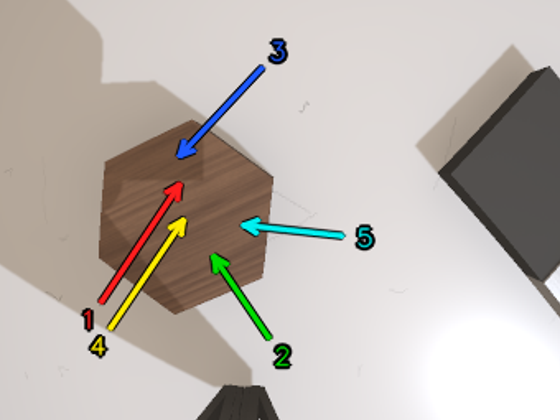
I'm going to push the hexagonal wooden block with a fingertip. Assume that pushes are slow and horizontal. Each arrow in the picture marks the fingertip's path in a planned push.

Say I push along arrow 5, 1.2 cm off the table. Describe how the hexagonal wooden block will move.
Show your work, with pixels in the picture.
The push goes from (341, 235) to (244, 225).
In the picture, it goes mostly left.
The center of mass is at (187, 216).
The push's line passes through the center of mass.
Pushing left, through the center of mass, slides it with almost no turn.
Answer: It slides along with almost no turn.
